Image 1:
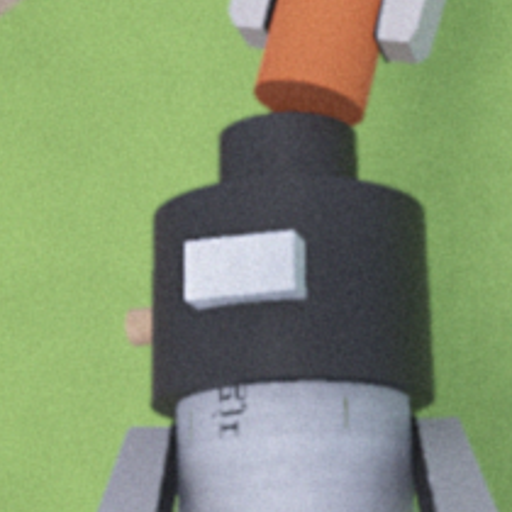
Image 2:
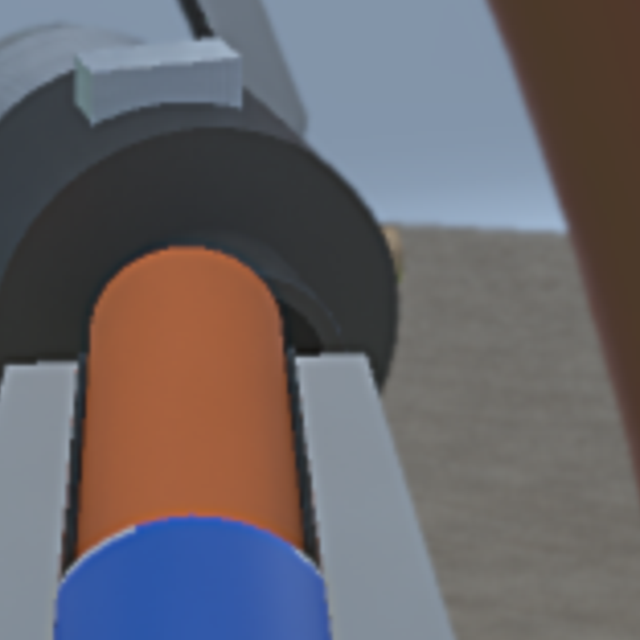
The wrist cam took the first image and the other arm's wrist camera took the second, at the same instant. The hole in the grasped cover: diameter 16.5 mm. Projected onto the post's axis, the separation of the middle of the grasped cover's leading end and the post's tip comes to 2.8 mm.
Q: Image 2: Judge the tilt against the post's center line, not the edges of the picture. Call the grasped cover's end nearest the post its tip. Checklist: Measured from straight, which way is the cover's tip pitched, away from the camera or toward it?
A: The tip is pitched 4° toward the camera.
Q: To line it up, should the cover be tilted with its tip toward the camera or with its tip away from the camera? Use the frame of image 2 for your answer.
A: Tilt it 4° with its tip away from the camera.
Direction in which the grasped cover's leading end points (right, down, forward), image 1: [-0.04, -0.94, 0.33]
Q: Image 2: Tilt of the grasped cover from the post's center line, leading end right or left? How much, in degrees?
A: 14° right
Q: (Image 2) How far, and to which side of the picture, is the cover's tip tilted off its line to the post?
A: 14° to the right
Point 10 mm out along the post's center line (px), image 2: x=185, y=286
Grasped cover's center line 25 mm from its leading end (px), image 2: x=167, y=289
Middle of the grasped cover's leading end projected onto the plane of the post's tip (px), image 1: x=292, y=119
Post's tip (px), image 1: x=308, y=104
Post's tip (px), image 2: x=186, y=335
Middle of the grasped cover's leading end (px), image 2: x=237, y=383
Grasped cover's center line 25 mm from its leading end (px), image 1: x=291, y=301
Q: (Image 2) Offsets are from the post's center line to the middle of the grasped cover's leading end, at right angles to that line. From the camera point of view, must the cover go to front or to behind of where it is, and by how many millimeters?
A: To front, 6.2 mm
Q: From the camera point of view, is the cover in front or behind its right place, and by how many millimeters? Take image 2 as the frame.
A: Behind, 6.2 mm
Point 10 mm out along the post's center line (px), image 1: x=292, y=168
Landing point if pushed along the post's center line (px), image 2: x=238, y=398
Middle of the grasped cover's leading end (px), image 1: x=287, y=136
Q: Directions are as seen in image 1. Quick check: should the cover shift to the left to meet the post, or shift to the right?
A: It should shift to the right.
